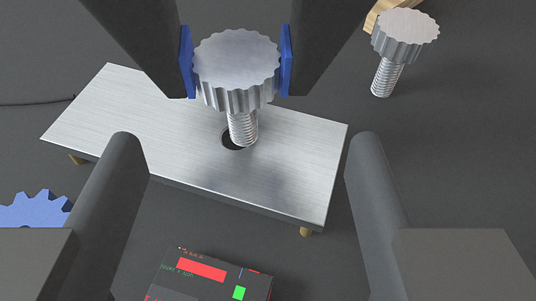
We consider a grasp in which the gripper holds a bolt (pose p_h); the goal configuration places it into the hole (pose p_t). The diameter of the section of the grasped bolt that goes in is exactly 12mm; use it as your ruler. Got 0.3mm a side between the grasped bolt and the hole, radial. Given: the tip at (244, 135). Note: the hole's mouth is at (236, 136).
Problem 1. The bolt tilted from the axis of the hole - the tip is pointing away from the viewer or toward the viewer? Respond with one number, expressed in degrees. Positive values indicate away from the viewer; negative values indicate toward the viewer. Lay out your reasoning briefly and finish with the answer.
If it were straight, the bolt would be seen about 37° from end-on
It's seen about 36° from end-on
Its upper end leans 37 - 36 = 1° toward the viewer, so its tip points away from the viewer
Answer: 1
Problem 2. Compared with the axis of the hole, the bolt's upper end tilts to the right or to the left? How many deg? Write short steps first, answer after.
Tip at (244, 135)
30 mm back along its center line: (239, 85)
If it were straight, that would be at (242, 83)
The difference has a component of 3.3 px to the left
At about 2.86 px/mm, that's 3.3 / 2.86 = 1.2 mm
Its upper end leans asin(1.2 / 30) = 2° that way, so its tip points to the right
Answer: 2 deg left
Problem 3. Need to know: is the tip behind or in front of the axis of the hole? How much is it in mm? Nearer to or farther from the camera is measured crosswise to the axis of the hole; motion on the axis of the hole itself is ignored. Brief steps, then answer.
Tip at (244, 135), hole at (236, 136)
Gap along the axis ≈ 0.4 mm
Pushed straight in, it lands at (244, 136)
Its miss has a component of 0.2 px away from the viewer
Scale that way ≈ 1.88 px/mm
Offset = 0.2 / 1.88 = 0.1 mm
Answer: 0.1 mm behind
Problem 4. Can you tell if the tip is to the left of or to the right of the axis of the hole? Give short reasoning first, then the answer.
Tip at (244, 135), hole at (236, 136)
Gap along the axis ≈ 0.4 mm
Pushed straight in, it lands at (244, 136)
Its miss has a component of 8.1 px to the right
Scale that way ≈ 2.37 px/mm
Offset = 8.1 / 2.37 = 3.4 mm
Answer: right
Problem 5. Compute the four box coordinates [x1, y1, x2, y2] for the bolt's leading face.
[230, 124, 257, 146]
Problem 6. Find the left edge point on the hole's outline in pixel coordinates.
(221, 137)
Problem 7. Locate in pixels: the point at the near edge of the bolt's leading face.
(244, 146)
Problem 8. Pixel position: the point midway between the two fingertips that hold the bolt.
(238, 82)
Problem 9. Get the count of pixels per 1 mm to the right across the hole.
2.4
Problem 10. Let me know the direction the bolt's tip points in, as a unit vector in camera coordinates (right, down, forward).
[0.01, 0.55, 0.84]
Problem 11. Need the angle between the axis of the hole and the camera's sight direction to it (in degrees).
37
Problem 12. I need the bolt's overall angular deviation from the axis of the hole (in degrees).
3
